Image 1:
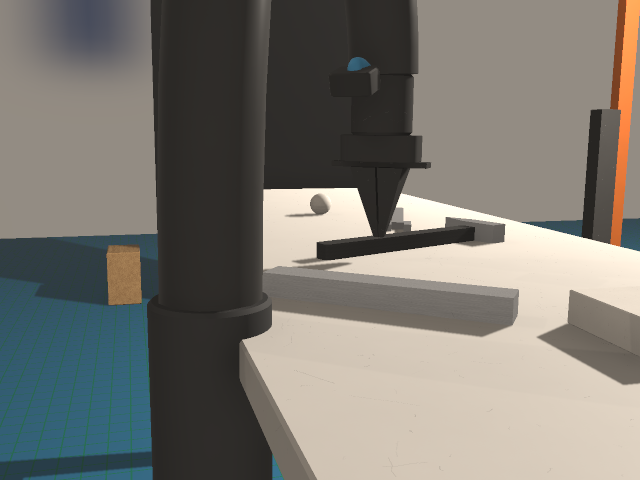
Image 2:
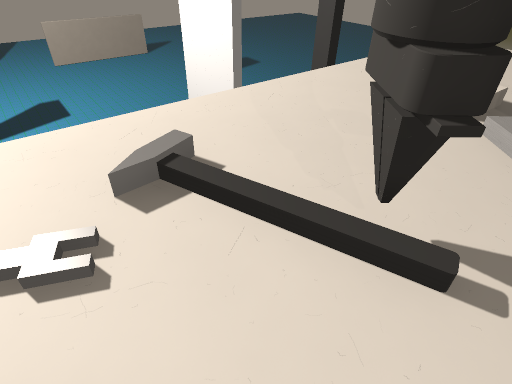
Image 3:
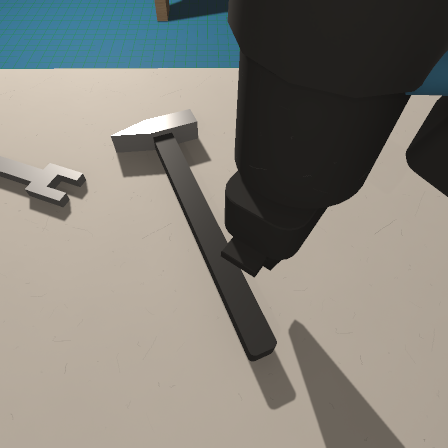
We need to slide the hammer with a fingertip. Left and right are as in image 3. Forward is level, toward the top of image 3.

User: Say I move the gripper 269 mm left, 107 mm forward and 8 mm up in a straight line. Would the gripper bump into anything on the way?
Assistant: No
